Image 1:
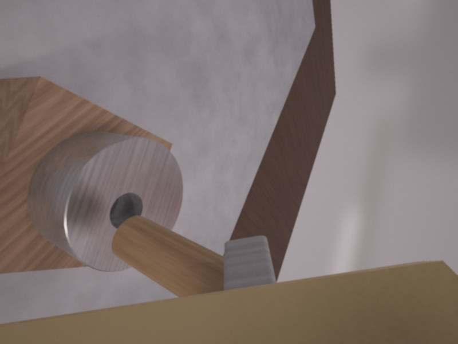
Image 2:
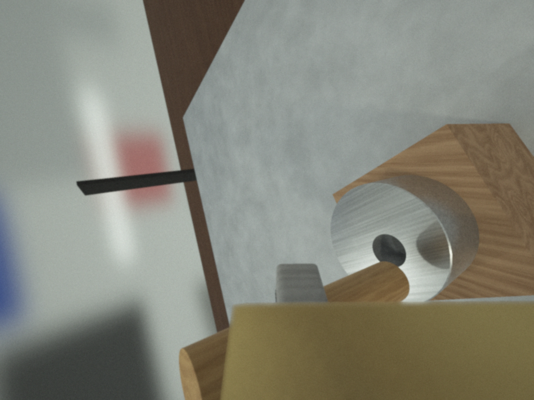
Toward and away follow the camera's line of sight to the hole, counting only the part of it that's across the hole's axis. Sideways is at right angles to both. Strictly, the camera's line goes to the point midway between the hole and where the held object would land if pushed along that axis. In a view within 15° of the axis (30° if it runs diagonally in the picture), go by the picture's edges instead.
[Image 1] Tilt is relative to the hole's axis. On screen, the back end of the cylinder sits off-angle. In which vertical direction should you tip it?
Up

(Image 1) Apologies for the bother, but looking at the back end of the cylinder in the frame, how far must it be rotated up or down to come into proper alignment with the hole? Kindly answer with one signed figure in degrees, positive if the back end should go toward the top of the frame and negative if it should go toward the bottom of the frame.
+3°

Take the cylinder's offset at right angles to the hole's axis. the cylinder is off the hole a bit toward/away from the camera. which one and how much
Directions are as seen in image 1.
toward, 7.7 mm

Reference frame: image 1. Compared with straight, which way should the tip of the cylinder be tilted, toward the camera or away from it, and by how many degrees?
Away from the camera, 5°

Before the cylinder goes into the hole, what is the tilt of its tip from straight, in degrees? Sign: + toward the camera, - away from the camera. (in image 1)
+5°

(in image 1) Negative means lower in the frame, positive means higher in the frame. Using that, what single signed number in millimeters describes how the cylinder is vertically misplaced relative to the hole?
-8.6 mm

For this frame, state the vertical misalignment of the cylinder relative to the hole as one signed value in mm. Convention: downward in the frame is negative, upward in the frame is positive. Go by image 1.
-8.6 mm
